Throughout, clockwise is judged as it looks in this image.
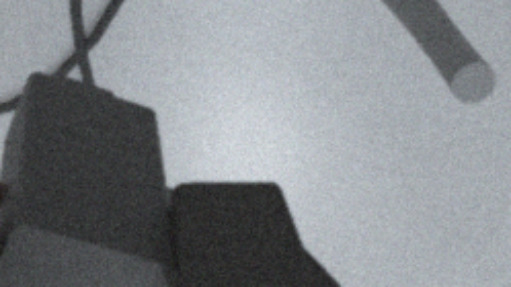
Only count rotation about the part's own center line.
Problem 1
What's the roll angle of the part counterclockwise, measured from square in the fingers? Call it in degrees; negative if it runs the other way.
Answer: -20

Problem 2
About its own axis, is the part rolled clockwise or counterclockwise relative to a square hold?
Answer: Clockwise
